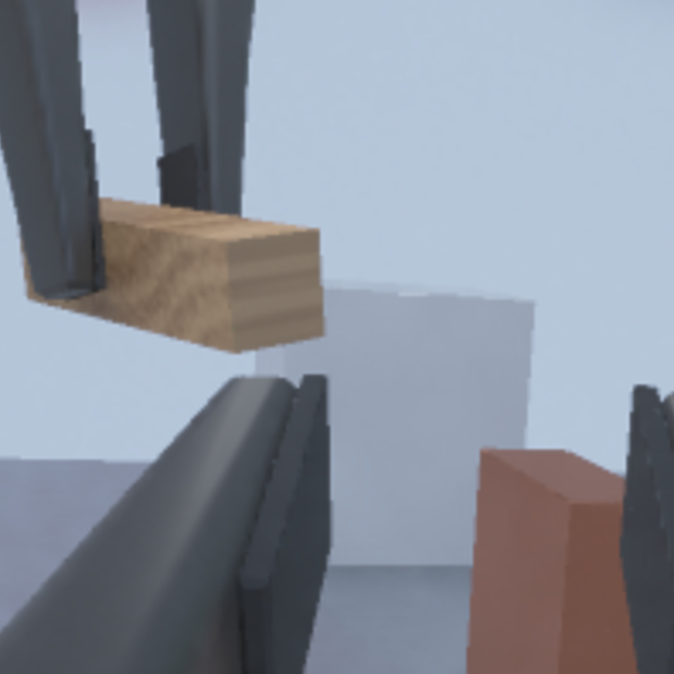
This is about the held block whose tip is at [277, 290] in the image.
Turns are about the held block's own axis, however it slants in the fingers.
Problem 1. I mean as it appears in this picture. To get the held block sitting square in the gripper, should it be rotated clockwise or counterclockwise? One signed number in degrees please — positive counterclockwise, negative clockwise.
-9
